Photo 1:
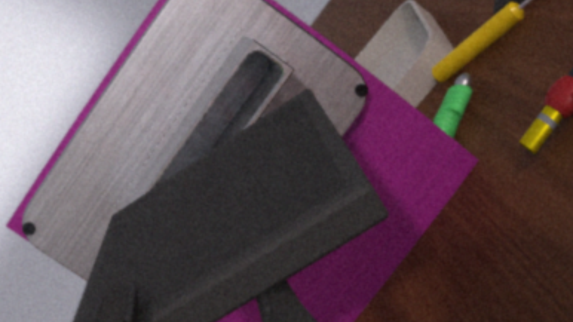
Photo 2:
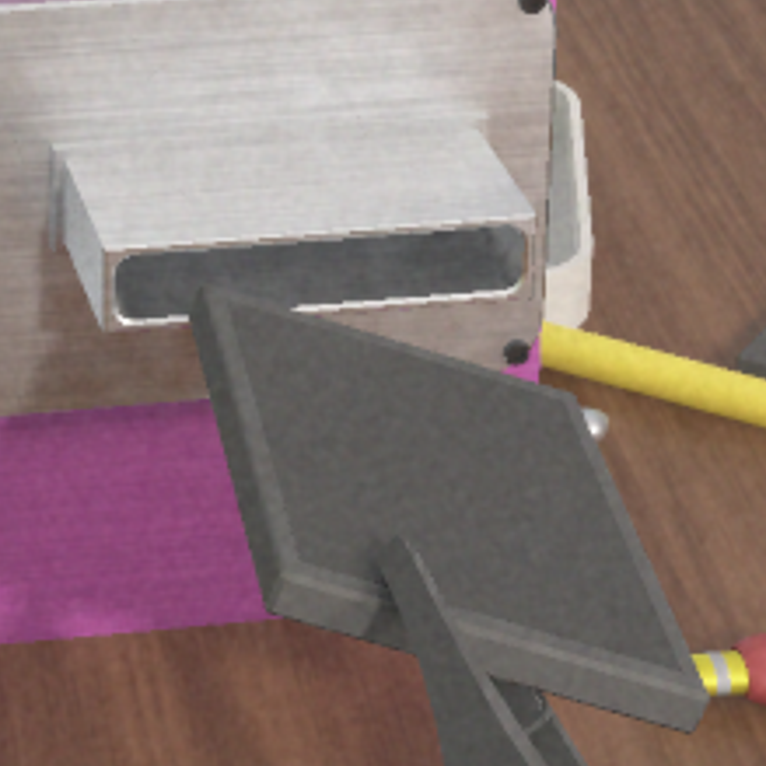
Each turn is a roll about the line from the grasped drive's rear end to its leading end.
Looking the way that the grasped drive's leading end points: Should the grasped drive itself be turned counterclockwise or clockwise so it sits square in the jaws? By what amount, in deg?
30.4° clockwise

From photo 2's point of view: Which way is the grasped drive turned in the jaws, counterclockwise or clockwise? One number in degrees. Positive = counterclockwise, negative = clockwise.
30.4
